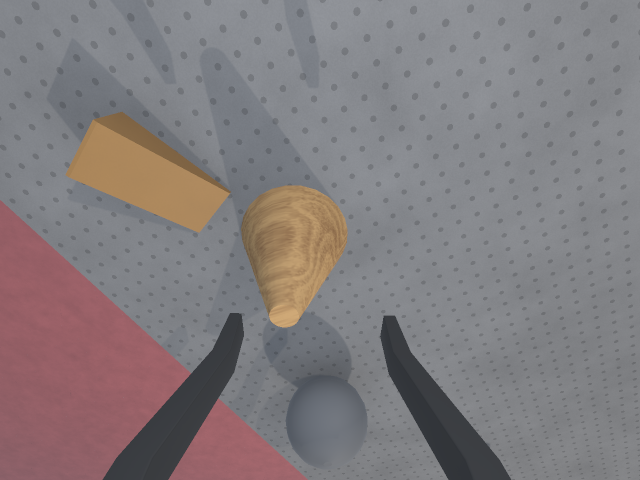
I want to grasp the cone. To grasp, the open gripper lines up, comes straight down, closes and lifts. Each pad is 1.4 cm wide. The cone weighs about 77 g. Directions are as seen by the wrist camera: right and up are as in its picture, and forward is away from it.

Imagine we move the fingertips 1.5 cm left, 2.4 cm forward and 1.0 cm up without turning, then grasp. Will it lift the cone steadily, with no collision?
Yes
